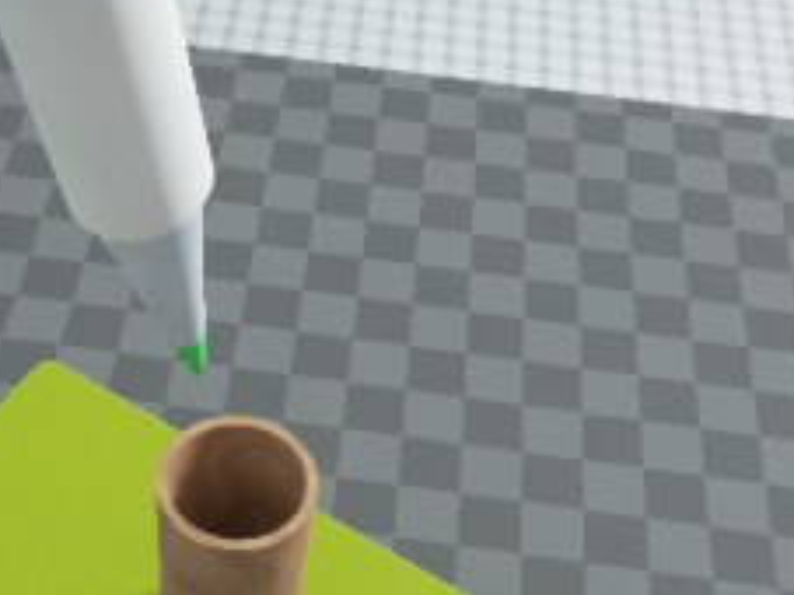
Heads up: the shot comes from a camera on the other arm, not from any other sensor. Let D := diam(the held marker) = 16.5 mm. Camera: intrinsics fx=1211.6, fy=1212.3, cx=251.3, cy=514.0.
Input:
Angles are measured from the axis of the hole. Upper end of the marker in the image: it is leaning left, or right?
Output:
left
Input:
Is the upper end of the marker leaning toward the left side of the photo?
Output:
Yes
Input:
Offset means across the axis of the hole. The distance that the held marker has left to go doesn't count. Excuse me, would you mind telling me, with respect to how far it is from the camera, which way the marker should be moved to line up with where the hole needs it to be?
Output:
Nearer the camera
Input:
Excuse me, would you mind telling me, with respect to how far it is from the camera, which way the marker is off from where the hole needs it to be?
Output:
Too far from the camera
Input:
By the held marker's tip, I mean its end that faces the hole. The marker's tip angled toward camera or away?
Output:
away
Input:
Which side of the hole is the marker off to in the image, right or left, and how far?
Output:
Left, 6 mm
